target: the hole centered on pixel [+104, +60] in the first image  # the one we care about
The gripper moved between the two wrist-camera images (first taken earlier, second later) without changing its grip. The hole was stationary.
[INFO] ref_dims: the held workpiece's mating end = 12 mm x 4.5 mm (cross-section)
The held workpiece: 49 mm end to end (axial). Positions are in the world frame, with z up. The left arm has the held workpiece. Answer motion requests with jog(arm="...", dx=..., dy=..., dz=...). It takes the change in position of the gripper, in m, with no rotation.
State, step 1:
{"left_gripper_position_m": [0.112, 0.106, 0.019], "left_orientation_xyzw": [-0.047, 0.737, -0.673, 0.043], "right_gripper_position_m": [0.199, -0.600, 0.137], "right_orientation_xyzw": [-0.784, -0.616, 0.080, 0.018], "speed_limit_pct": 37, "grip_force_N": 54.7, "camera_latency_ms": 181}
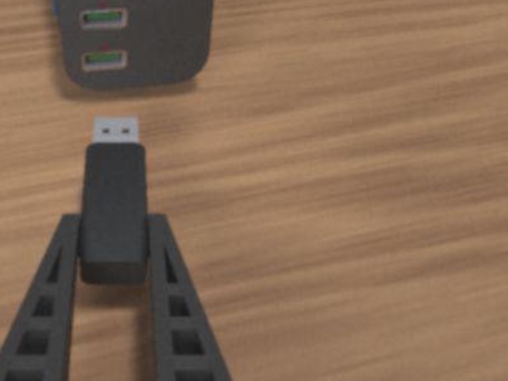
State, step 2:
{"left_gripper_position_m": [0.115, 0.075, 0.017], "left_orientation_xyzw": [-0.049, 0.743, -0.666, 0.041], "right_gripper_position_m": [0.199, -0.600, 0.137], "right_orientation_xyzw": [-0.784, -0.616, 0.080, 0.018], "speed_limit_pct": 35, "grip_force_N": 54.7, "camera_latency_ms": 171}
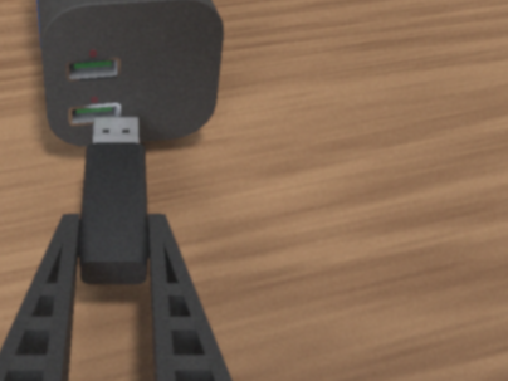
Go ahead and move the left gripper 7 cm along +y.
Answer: jog(arm="left", dx=0.000, dy=0.070, dz=0.000)
